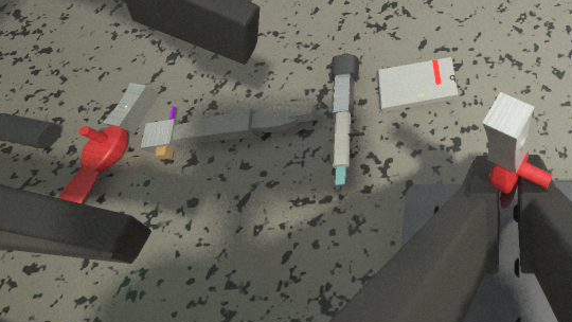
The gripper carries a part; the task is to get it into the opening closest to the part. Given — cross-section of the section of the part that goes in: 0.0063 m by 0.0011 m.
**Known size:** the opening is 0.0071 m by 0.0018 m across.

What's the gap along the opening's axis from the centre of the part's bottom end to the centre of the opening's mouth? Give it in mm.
Unclear from nearly end-on: about 7 to 24 mm. A look from the side would settle it.
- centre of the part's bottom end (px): (509, 202)
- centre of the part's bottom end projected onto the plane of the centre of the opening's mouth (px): (509, 210)
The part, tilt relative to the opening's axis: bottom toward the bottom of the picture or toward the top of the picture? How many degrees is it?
0°
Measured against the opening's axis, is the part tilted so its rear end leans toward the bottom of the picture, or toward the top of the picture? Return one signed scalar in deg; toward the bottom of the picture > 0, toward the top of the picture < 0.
0
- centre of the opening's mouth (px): (515, 213)
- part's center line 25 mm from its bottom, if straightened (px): (509, 182)
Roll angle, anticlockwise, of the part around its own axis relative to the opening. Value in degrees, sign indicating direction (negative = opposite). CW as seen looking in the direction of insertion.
-28
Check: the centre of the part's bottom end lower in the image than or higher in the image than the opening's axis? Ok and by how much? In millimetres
1 mm higher
